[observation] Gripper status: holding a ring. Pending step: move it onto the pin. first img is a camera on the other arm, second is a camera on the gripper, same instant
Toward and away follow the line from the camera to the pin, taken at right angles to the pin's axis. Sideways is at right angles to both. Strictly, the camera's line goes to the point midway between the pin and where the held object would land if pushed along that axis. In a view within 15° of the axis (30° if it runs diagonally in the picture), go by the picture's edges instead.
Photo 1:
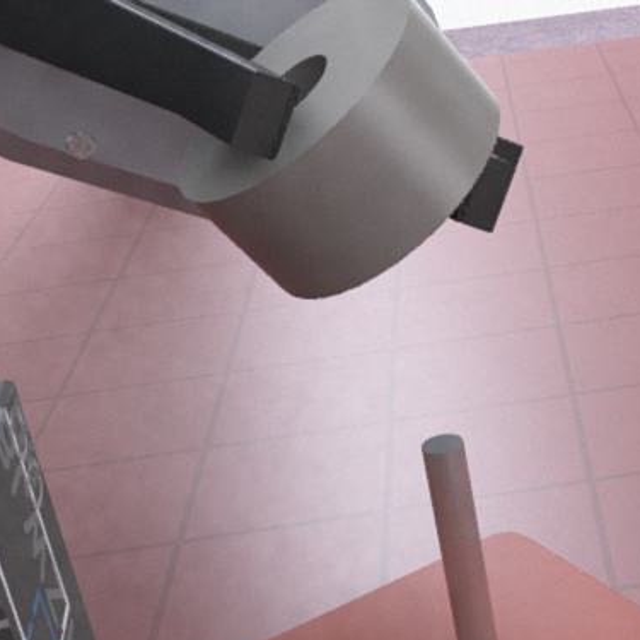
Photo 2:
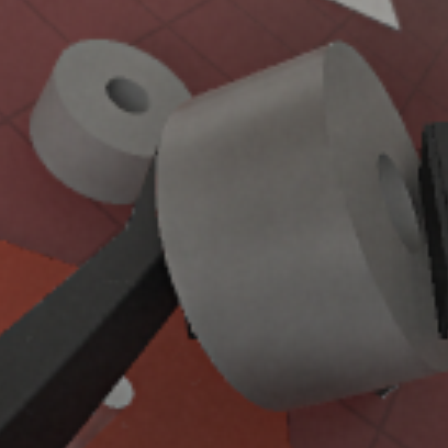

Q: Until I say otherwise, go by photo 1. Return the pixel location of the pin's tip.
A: (442, 443)
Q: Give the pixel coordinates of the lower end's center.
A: (386, 190)
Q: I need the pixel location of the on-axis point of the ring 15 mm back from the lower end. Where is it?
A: (317, 116)
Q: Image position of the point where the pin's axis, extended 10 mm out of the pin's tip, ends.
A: (432, 386)
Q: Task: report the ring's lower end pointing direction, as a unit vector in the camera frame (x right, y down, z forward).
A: [0.55, 0.59, 0.60]
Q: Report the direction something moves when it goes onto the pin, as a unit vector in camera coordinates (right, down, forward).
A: [0.10, 0.89, 0.45]
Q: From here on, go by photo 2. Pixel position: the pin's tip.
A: (113, 388)
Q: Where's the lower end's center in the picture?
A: (248, 252)
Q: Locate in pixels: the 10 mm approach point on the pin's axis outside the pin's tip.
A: (136, 362)
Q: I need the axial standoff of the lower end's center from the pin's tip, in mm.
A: 42.4 mm
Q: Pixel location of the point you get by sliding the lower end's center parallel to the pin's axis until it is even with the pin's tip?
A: (123, 391)
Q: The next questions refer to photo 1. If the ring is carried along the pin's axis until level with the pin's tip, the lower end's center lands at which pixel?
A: (433, 447)
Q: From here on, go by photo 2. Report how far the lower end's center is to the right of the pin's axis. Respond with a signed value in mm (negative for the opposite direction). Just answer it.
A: 1.4
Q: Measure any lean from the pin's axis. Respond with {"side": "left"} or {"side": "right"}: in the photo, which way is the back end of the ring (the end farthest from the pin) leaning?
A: {"side": "right"}
